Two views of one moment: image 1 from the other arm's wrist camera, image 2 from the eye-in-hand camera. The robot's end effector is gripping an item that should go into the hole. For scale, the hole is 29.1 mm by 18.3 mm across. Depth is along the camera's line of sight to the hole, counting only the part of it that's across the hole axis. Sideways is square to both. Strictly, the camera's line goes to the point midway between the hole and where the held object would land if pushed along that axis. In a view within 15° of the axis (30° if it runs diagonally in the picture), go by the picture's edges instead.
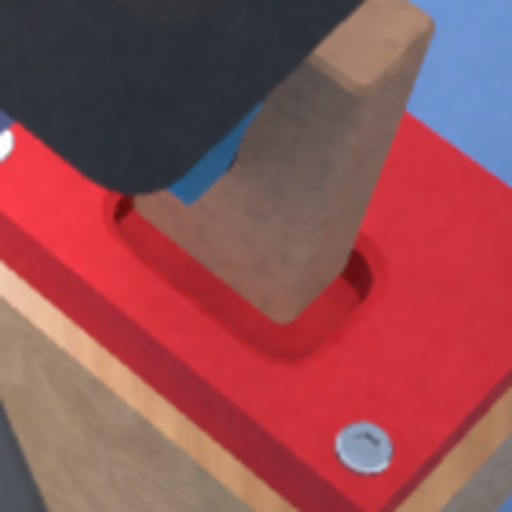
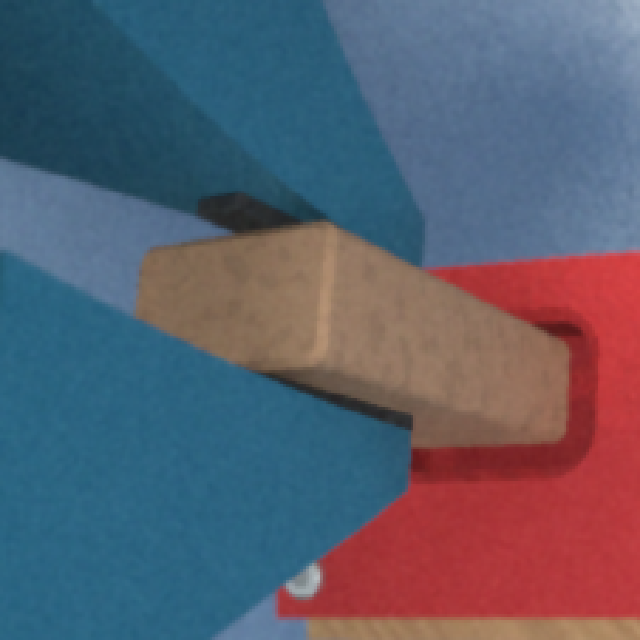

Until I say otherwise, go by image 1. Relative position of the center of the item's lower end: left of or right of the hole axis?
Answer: Left

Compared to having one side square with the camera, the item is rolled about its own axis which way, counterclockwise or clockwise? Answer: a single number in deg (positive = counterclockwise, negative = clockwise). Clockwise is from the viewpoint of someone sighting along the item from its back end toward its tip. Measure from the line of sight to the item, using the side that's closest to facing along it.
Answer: -25
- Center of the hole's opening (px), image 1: [243, 240]
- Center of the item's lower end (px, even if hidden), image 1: [237, 234]
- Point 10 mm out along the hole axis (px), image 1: [255, 202]
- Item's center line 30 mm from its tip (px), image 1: [274, 112]
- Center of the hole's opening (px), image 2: [481, 395]
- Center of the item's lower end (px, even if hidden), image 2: [487, 395]
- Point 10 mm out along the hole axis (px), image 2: [444, 383]
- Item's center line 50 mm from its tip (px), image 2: [257, 314]
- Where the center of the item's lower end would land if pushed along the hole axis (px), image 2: [487, 395]
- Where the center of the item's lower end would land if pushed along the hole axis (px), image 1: [237, 235]
